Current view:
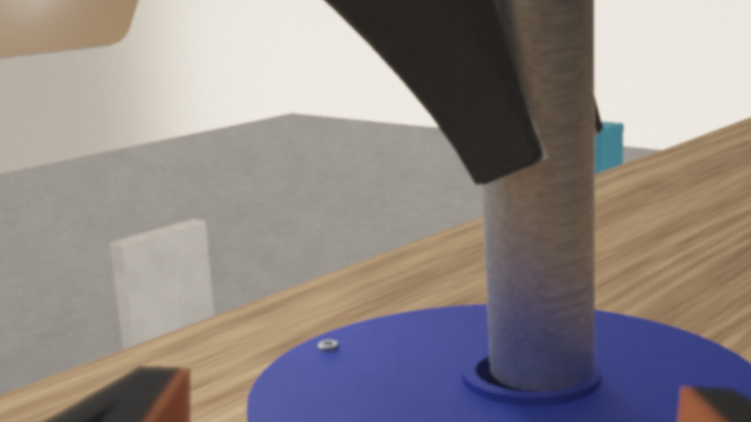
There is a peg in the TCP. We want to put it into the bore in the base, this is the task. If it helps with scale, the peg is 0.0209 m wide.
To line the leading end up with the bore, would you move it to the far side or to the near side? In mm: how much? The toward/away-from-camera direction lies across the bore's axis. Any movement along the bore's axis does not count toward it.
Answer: 1.1 mm to the far side

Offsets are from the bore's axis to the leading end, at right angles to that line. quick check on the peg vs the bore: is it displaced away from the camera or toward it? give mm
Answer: toward the camera, 1.1 mm

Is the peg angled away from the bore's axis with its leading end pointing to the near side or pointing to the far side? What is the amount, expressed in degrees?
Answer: 7° to the far side

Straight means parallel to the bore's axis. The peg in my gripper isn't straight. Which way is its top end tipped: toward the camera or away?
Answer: Toward the camera.

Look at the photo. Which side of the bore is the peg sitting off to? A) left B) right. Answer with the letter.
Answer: B

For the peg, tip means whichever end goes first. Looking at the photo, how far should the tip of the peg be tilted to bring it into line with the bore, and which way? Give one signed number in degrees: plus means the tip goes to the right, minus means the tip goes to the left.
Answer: -2°

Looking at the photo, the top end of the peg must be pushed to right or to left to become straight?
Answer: right

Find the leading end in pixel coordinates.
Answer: (542, 365)

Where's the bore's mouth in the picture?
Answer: (531, 369)

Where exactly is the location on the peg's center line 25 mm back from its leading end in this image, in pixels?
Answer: (539, 250)

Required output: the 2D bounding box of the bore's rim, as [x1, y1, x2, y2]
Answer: [475, 349, 587, 391]

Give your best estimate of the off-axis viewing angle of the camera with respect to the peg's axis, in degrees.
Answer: 61

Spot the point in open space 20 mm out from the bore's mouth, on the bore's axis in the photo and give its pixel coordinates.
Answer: (532, 275)

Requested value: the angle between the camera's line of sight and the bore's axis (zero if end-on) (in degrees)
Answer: 68

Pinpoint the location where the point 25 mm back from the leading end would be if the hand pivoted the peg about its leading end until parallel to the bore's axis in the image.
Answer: (544, 245)

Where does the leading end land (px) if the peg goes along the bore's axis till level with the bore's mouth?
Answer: (542, 371)
